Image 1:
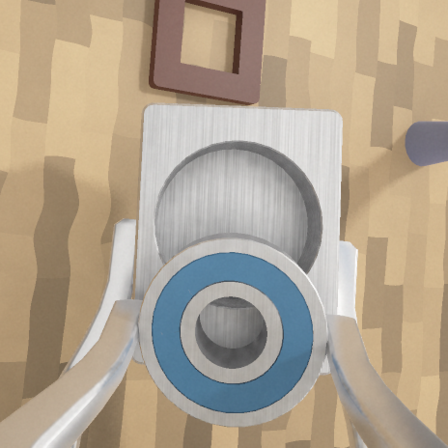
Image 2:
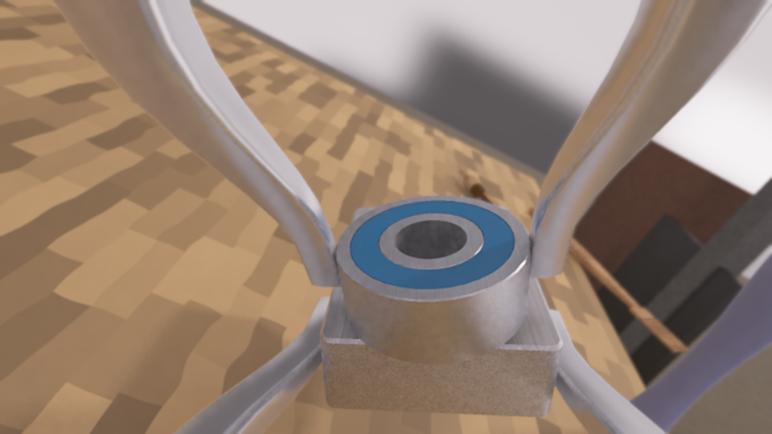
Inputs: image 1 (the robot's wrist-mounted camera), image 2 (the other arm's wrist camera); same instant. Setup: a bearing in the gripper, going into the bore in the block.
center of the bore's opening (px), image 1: (237, 224)
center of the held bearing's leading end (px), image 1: (231, 316)
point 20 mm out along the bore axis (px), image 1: (245, 225)
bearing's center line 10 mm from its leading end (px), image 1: (231, 326)
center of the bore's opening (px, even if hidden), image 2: (434, 254)
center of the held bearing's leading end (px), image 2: (434, 295)
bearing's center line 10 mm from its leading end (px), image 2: (432, 260)
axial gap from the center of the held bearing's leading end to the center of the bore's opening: 2.3 mm
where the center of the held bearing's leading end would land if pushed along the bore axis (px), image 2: (434, 303)
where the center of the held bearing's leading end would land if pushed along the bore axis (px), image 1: (230, 314)

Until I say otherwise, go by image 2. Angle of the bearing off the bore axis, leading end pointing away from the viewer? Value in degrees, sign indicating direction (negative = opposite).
3

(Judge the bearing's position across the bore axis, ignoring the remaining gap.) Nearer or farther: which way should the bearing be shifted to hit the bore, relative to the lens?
Farther

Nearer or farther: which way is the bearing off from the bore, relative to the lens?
Nearer

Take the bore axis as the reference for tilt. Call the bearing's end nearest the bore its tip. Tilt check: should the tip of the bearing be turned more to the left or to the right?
left

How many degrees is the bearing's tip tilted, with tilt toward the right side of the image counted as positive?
5°
